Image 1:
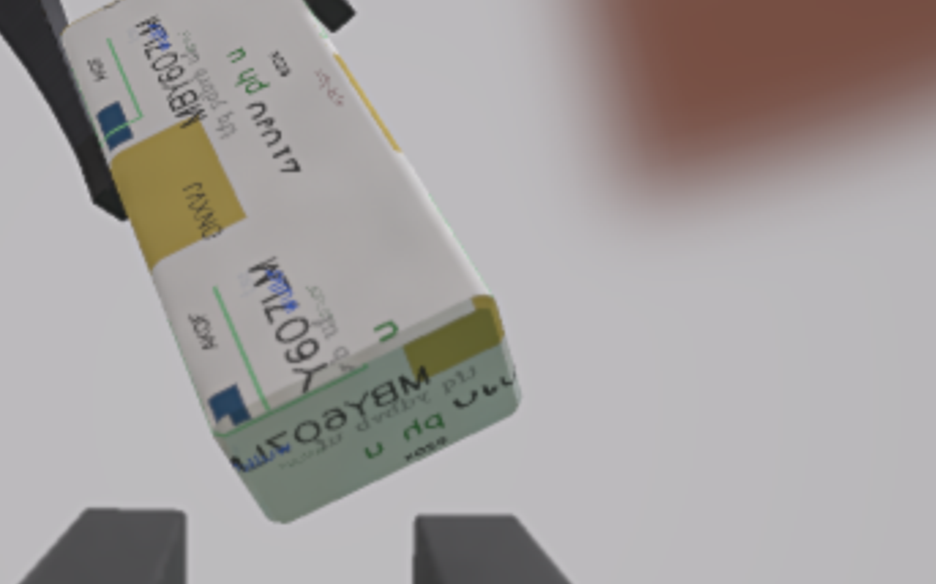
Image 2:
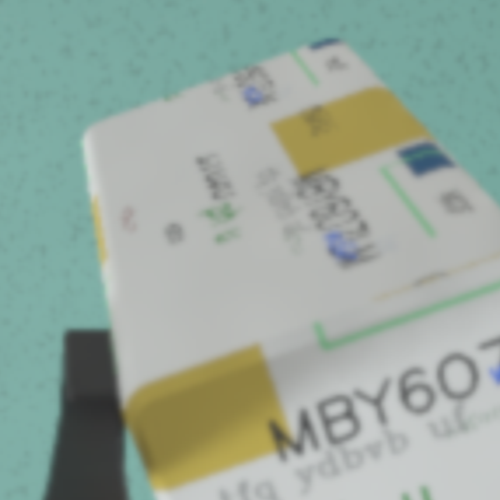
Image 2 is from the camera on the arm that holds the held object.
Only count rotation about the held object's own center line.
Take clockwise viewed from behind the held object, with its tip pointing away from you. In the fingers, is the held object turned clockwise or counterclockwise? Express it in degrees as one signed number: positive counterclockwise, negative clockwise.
21
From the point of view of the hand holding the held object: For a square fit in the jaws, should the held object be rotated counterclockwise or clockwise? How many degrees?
Clockwise, 21 deg
